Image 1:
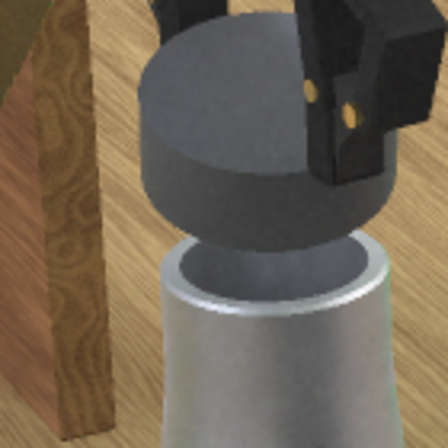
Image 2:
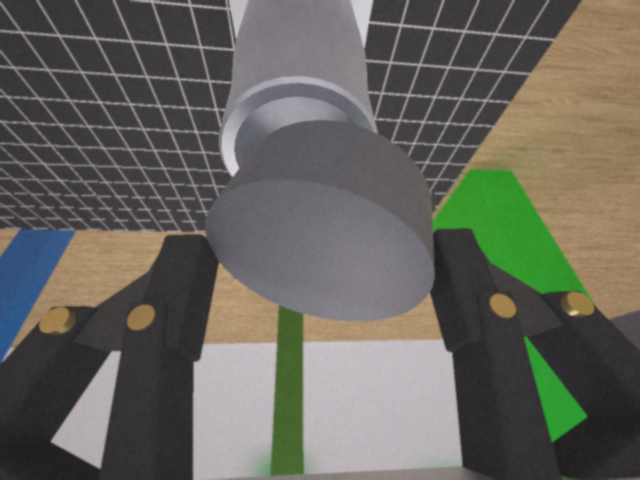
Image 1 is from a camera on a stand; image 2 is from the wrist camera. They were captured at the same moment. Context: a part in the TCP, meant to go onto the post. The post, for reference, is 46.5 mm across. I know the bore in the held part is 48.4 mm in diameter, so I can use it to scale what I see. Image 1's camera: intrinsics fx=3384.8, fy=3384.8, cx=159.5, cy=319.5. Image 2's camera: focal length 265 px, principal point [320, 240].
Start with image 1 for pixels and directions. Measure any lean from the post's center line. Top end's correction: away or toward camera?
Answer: away
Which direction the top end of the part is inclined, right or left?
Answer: It is inclined to the right.
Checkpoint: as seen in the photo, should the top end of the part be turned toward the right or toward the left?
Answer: left
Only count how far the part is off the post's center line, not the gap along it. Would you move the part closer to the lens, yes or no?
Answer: Yes
